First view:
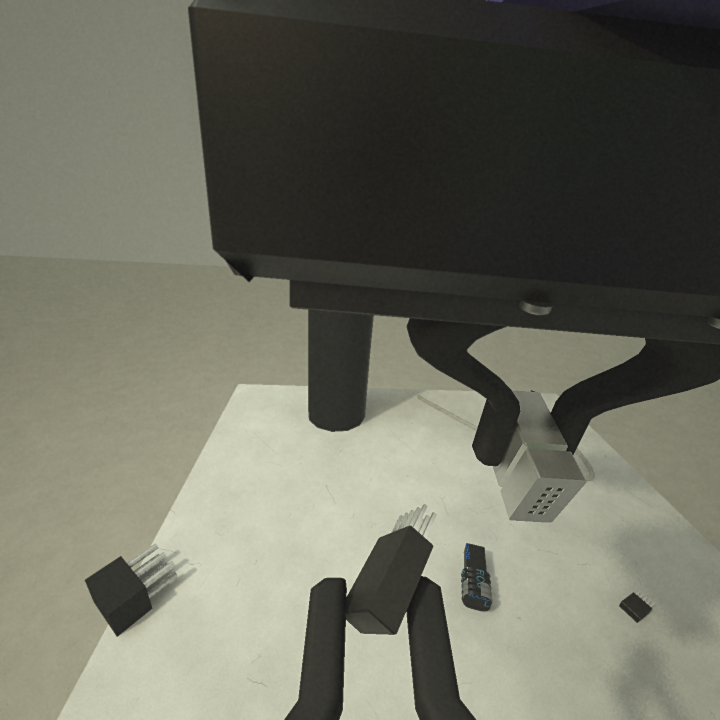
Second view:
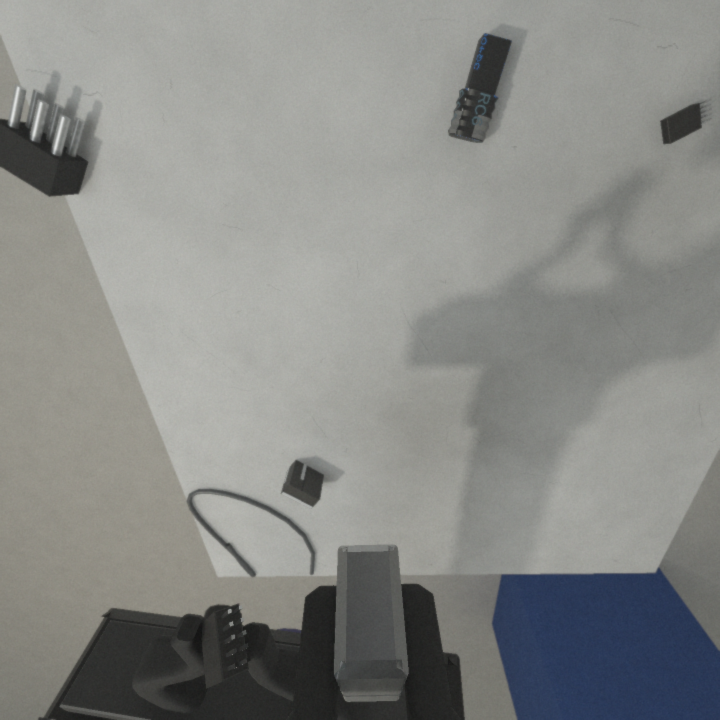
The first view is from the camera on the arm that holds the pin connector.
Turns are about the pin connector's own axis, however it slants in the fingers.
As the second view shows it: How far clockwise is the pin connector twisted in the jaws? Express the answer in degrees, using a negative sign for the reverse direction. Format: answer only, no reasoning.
-30.8

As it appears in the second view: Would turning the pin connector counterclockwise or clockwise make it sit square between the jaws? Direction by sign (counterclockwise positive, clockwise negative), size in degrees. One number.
-30.8

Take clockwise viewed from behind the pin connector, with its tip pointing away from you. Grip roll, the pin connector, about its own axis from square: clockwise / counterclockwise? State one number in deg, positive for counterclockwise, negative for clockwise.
-30.8

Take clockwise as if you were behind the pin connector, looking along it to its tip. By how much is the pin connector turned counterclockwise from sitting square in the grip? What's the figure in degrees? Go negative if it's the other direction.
-30.8
